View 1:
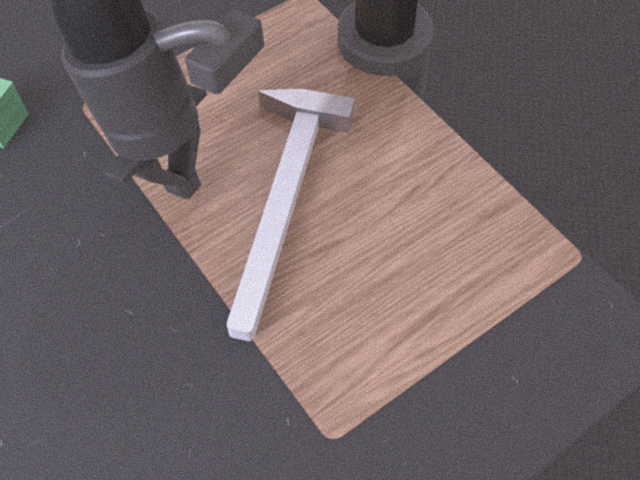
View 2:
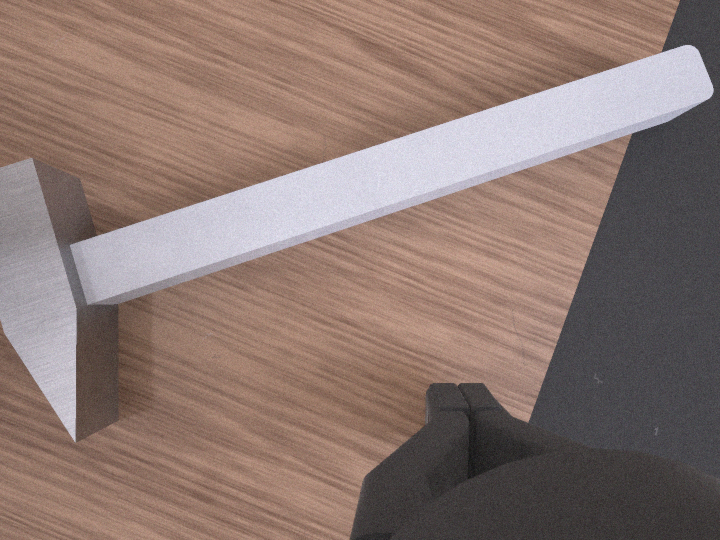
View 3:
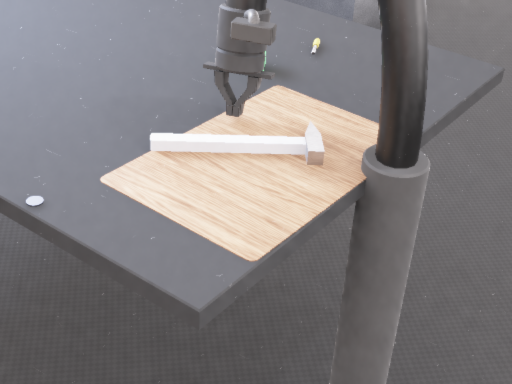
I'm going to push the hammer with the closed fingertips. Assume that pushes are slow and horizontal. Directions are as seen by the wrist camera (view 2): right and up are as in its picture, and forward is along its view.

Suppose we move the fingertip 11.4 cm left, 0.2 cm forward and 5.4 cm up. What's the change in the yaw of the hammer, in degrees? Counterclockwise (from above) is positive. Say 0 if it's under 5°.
28
